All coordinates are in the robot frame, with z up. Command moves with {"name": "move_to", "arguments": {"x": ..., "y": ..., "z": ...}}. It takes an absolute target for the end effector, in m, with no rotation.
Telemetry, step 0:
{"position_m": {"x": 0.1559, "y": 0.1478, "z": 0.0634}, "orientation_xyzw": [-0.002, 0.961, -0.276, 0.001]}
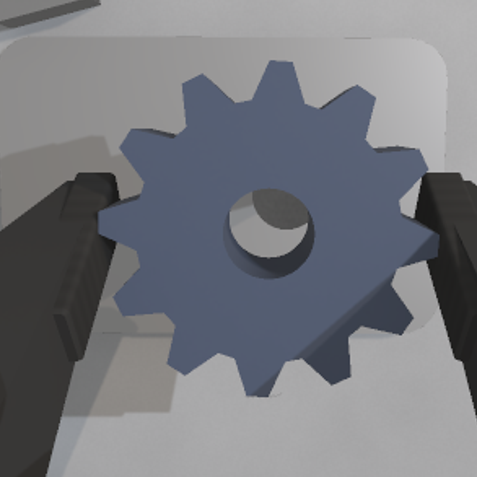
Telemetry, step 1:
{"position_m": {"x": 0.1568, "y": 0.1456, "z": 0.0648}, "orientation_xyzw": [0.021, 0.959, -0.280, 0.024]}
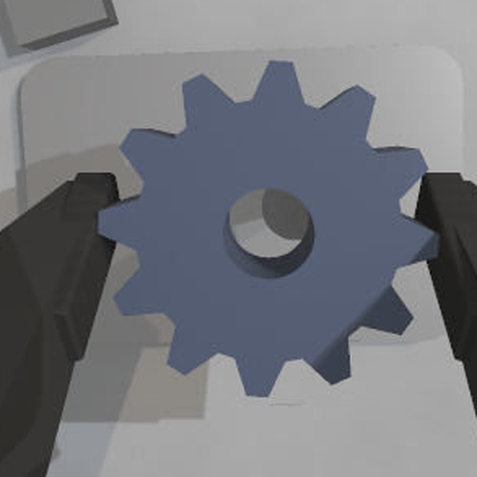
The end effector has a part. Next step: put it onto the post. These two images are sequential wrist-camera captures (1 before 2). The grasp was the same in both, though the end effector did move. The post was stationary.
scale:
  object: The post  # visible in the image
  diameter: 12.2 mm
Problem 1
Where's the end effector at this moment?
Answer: {"x": 0.1568, "y": 0.1456, "z": 0.0648}

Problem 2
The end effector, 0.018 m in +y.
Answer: {"name": "move_to", "arguments": {"x": 0.1568, "y": 0.1636, "z": 0.0648}}

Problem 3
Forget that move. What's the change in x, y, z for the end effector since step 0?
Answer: {"x": 0.0009, "y": -0.0022, "z": 0.0014}
